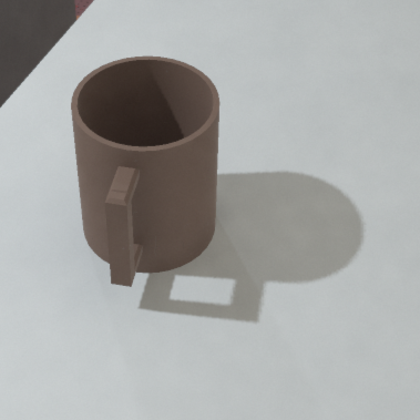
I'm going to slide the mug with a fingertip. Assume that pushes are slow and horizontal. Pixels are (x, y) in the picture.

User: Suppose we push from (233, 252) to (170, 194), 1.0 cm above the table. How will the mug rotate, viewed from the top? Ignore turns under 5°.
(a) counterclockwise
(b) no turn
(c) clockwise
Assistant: a
